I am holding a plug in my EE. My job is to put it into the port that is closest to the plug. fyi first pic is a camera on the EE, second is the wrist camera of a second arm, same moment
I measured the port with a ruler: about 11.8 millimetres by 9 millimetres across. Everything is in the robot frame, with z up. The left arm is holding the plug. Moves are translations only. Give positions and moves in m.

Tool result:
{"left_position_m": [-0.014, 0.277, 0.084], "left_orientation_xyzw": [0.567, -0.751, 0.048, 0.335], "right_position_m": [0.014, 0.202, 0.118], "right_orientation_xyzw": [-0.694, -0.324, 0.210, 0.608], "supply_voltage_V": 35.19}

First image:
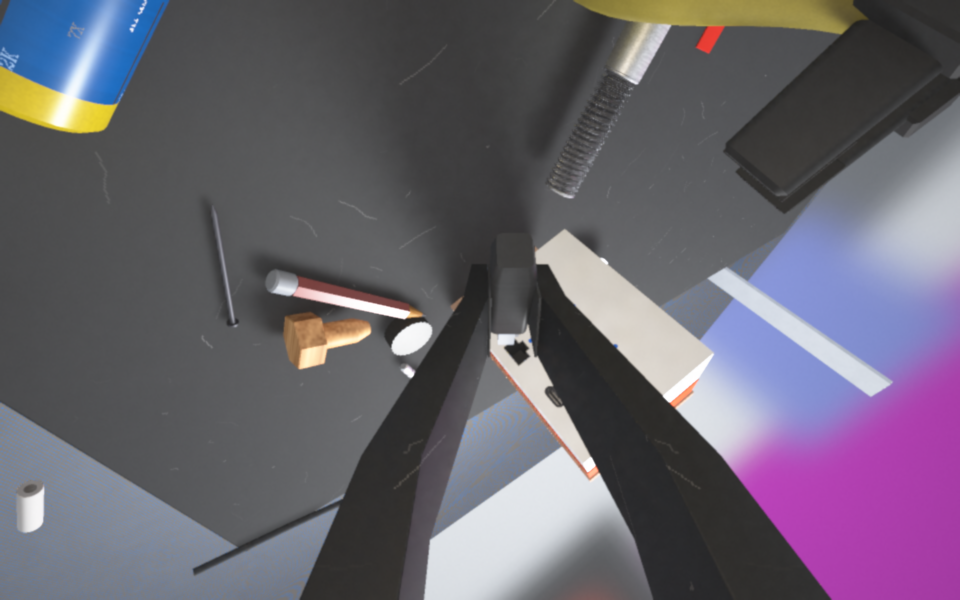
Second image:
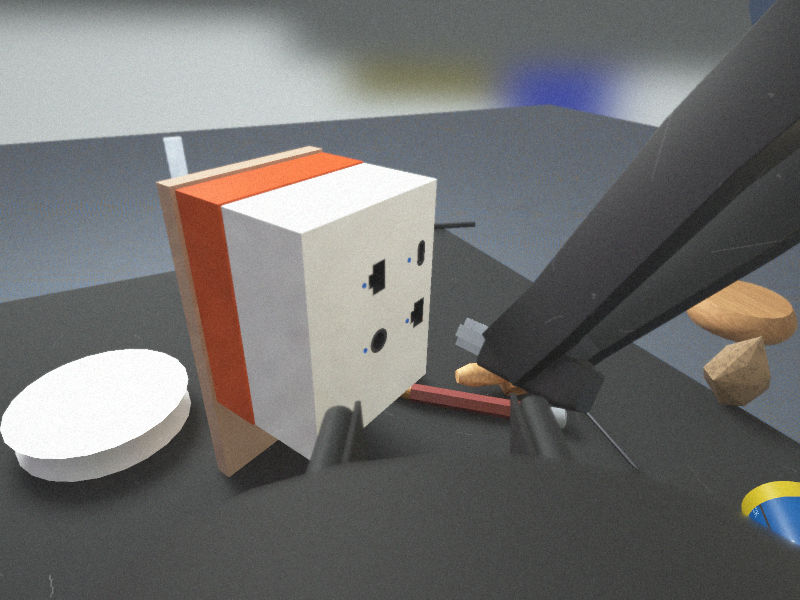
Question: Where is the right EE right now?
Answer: [0.014, 0.202, 0.118]
